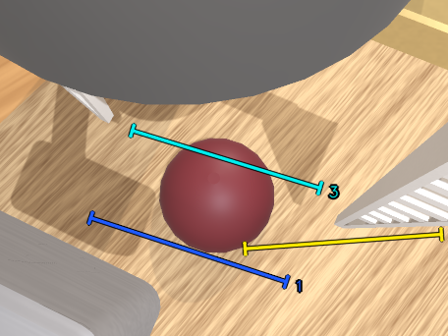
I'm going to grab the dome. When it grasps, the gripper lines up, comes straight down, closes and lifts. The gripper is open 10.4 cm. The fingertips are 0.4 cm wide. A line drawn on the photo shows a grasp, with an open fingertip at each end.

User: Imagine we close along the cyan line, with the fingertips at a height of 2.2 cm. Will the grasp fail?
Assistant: Yes.
